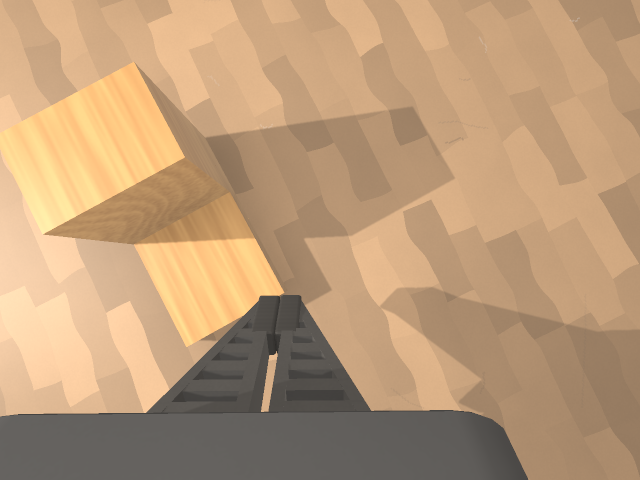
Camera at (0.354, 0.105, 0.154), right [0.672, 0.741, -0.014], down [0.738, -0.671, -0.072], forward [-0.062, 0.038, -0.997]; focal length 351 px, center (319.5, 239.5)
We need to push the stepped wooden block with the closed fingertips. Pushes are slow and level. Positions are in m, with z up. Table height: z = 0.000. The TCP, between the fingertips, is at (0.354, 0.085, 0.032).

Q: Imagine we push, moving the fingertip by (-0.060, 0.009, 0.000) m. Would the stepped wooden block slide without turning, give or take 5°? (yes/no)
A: no

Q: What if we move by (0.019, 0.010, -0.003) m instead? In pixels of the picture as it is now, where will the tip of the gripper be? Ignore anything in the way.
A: (339, 325)

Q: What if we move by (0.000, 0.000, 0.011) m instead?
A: (276, 309)
